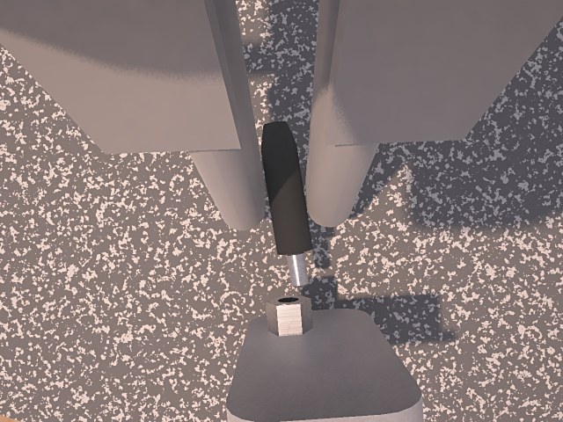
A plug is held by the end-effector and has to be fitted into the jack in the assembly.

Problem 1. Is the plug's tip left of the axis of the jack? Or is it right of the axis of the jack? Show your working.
Tip at [300, 286], jack at [288, 300]
Gap along the axis ≈ 2.7 mm
Pushed straight in, it lands at [301, 295]
Its miss has a component of 13.2 px right
Scale that way ≈ 3.32 px/mm
Offset = 13.2 / 3.32 = 4.0 mm
So: right

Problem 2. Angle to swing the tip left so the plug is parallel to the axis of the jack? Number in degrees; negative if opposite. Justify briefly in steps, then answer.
Tip at [300, 286]
50 mm back along its center line: [275, 124]
If it were straight, that would be at [288, 123]
The difference has a component of 13.0 px left
At about 3.3 px/mm, that's 13.0 / 3.3 = 3.9 mm
Its rear end leans asin(3.9 / 50) = 4° that way, so its tip points right
So: +4

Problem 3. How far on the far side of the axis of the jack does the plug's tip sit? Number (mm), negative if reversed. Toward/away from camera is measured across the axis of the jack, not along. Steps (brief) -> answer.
Tip at [300, 286], jack at [288, 300]
Gap along the axis ≈ 2.7 mm
Pushed straight in, it lands at [301, 295]
Its miss has a component of 3.9 px farther from the camera
Scale that way ≈ 0.78 px/mm
Offset = 3.9 / 0.78 = 5.0 mm
So: +5.0
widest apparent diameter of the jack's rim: 21 px
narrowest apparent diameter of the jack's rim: 5 px
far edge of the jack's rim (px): [288, 297]
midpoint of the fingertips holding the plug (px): [285, 197]
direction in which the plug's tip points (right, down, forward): [0.16, 0.99, 0.04]
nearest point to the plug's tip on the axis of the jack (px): [287, 290]
